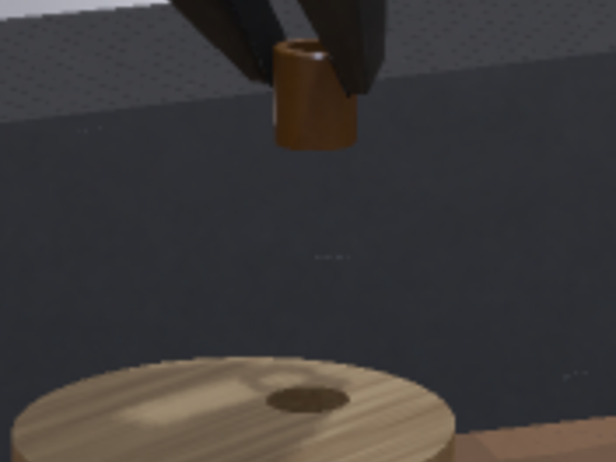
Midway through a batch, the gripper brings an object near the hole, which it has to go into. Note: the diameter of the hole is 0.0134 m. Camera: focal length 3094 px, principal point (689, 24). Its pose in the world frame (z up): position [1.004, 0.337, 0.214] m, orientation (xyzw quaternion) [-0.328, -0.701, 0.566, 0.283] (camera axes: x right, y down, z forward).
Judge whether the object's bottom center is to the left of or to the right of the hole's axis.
Right

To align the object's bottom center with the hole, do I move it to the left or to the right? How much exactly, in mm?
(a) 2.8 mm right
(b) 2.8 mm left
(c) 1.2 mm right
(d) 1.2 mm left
d

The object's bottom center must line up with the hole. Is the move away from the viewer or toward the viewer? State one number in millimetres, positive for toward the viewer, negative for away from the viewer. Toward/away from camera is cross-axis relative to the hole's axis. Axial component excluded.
-0.6

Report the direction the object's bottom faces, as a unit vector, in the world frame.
[0.00, 0.00, -1.00]

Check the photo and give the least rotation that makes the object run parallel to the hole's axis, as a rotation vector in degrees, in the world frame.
[0, 0, 0]

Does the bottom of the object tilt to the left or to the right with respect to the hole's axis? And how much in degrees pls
0 degrees

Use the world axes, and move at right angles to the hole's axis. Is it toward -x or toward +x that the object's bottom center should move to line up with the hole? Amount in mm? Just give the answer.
+x, 0.4 mm

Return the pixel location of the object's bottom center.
(315, 141)

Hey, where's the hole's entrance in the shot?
(307, 399)

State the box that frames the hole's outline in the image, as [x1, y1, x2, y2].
[265, 386, 349, 413]

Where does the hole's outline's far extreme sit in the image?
(307, 386)

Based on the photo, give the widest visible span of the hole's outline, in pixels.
84 px

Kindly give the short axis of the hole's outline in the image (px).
27 px

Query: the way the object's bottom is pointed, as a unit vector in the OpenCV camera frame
[-0.02, 0.98, 0.20]

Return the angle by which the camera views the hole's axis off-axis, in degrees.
72 degrees

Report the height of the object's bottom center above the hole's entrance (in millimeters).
42.5 mm

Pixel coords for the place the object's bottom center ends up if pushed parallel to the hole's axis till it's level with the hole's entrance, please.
(315, 400)

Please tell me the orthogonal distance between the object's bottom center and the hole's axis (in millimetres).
1.3 mm
